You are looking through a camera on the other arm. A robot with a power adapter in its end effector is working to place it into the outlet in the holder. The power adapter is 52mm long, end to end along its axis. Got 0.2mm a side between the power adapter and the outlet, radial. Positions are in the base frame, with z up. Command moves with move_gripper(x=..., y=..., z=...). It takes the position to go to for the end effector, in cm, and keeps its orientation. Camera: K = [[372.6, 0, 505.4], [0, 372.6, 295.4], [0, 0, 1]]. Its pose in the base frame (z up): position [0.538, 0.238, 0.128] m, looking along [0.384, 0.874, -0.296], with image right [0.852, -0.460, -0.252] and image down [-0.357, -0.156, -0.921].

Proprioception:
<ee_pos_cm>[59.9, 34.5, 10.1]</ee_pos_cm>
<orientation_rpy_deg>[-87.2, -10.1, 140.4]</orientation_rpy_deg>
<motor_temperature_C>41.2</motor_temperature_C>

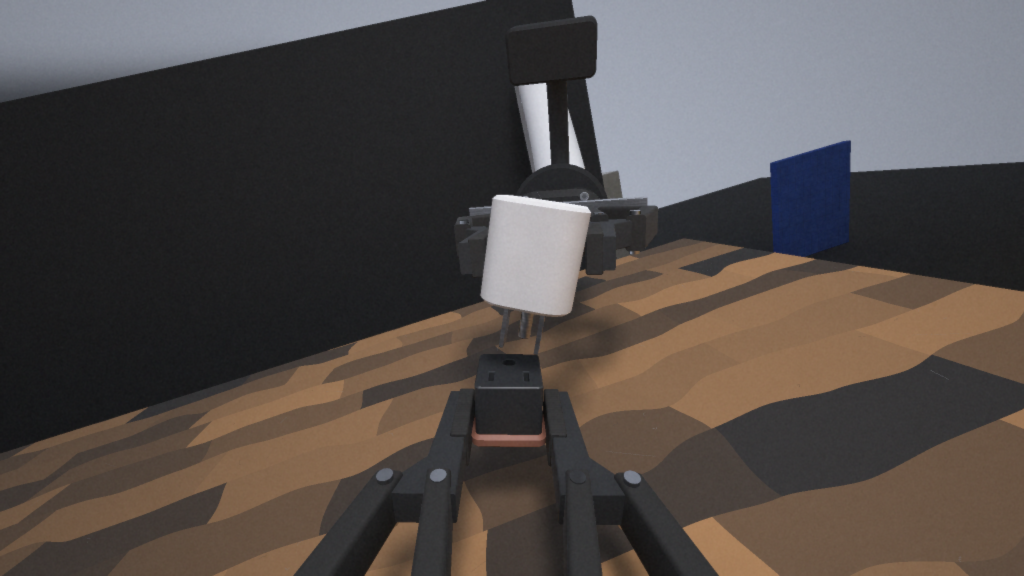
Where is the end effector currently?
[59.9, 34.5, 10.1]
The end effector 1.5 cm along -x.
move_gripper(x=58.4, y=34.5, z=10.1)
